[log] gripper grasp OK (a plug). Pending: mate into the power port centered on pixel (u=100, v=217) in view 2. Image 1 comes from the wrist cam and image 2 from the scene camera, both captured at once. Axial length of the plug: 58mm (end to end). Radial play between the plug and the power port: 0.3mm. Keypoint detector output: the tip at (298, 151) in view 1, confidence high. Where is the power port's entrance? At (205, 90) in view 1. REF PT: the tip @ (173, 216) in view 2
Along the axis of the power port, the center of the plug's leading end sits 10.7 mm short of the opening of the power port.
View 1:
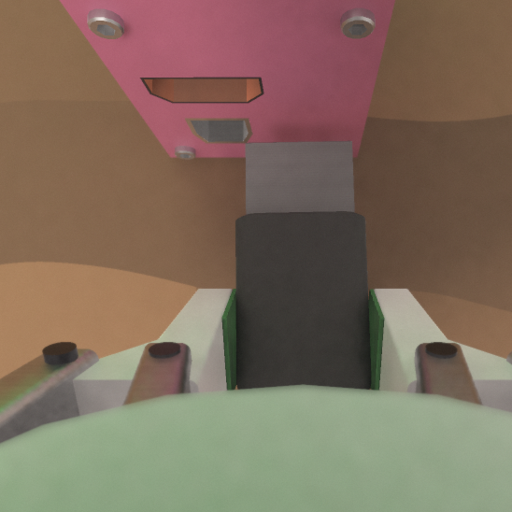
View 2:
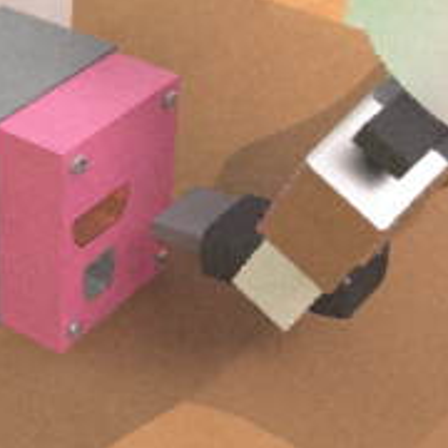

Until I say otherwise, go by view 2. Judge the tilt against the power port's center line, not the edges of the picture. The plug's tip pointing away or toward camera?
away
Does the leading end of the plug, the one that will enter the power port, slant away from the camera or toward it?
away
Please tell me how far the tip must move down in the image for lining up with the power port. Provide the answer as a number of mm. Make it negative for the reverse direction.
8.3
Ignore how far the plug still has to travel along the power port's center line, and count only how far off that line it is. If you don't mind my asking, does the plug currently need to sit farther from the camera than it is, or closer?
closer
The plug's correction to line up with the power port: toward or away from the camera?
Toward
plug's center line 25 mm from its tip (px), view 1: (301, 260)
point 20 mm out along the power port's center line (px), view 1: (205, 183)
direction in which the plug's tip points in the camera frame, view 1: [-0.02, -0.99, 0.12]
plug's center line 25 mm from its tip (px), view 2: (252, 241)
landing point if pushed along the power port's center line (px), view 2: (141, 202)
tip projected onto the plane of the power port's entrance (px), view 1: (299, 103)
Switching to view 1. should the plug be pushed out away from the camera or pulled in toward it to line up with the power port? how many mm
pulled in toward the camera, 3.5 mm
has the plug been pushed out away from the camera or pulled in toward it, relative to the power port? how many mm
pushed out away from the camera, 3.5 mm
